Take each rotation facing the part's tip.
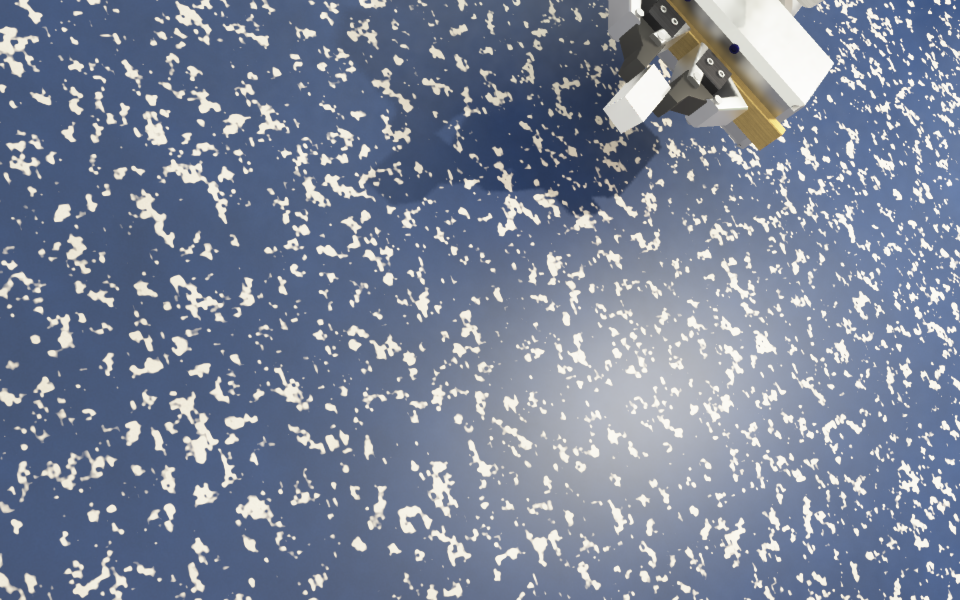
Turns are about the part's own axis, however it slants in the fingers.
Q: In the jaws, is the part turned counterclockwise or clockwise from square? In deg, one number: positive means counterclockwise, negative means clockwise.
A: -7
